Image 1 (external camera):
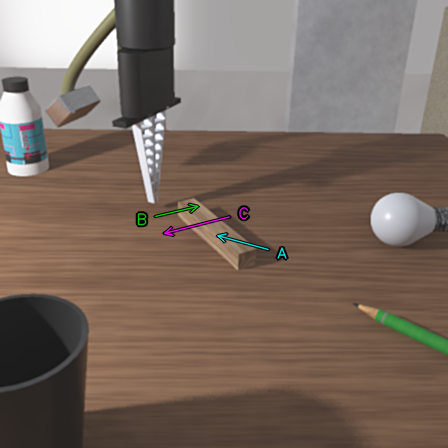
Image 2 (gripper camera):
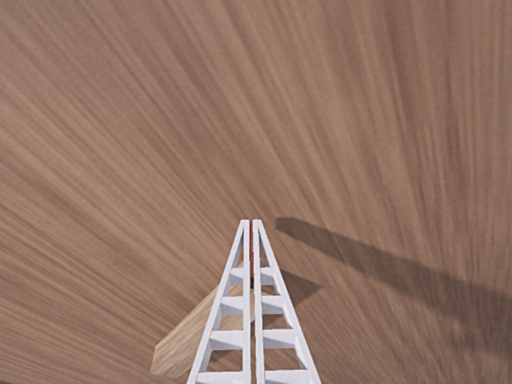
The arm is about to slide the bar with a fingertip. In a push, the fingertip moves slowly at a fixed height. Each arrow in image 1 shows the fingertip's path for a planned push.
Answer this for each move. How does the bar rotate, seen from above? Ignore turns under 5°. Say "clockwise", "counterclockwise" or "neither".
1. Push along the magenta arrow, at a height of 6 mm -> counterclockwise
